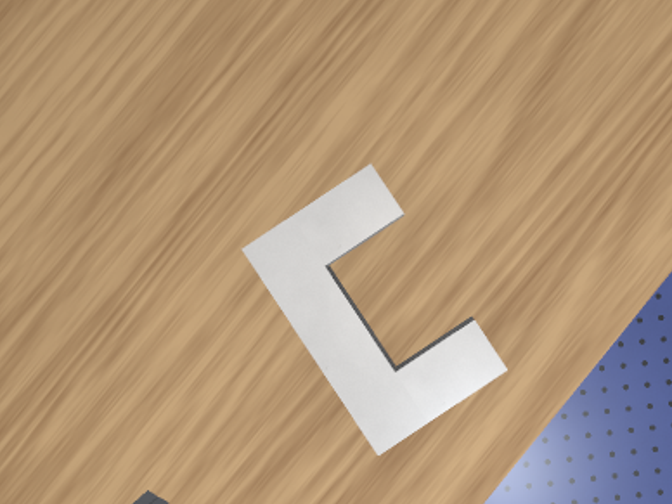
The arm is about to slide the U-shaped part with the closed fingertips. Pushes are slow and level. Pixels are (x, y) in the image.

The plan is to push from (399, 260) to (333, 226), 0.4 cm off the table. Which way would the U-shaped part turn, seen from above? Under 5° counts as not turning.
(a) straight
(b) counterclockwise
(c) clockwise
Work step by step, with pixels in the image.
In the image, it goes mostly left.
The center of mass is at (364, 315).
The push's line passes above the center of mass.
Pushing left, above the center of mass, turns it counterclockwise.
Answer: b
